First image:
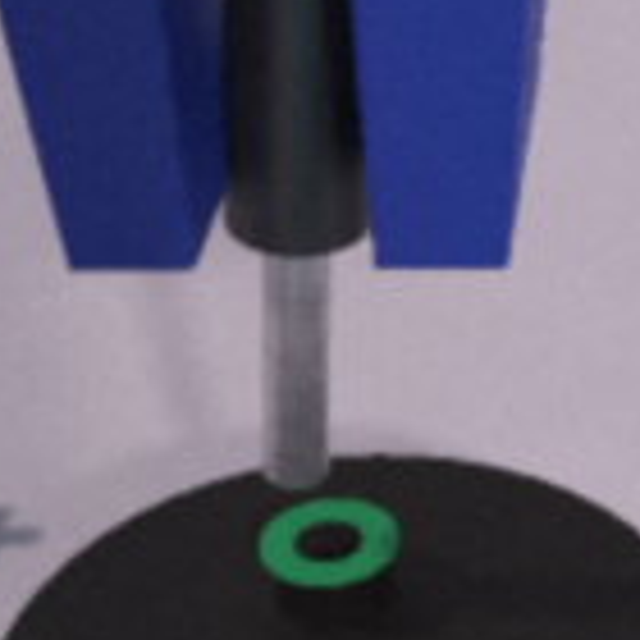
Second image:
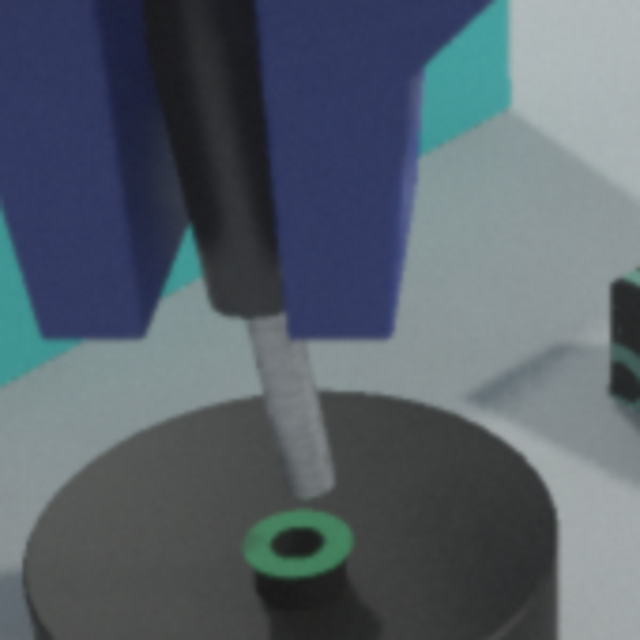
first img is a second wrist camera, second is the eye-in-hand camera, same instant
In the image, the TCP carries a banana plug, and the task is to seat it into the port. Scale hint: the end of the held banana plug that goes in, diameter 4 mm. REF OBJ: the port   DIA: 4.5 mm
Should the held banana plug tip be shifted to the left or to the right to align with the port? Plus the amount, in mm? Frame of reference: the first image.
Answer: 2 mm right

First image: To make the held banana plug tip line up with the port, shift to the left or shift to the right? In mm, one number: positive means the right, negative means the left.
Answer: 2

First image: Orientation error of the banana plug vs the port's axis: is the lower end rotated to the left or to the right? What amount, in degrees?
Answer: 6° left
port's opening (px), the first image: [329, 541]
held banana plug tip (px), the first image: [295, 475]
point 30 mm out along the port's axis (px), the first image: [278, 107]
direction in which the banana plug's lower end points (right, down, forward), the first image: [-0.11, 0.83, 0.55]
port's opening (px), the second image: [297, 543]
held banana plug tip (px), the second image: [311, 489]
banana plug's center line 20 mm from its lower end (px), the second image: [261, 265]
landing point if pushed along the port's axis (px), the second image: [316, 541]
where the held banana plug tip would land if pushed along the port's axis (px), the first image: [304, 543]
